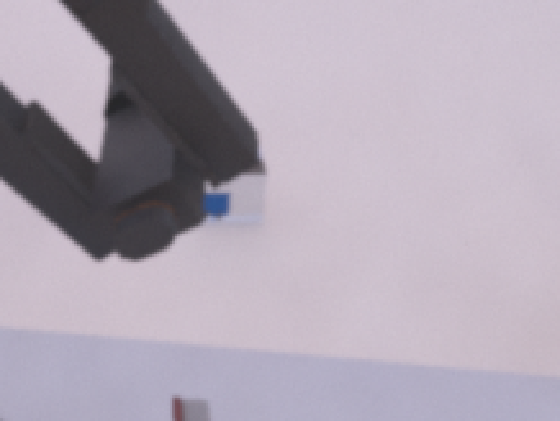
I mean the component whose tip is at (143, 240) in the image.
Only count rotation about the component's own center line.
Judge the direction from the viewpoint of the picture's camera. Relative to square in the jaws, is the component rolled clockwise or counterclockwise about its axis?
Clockwise
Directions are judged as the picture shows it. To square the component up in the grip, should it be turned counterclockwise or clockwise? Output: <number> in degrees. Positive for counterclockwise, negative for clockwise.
7.6
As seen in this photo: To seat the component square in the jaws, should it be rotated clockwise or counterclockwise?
Counterclockwise
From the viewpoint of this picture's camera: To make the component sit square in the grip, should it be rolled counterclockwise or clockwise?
Counterclockwise
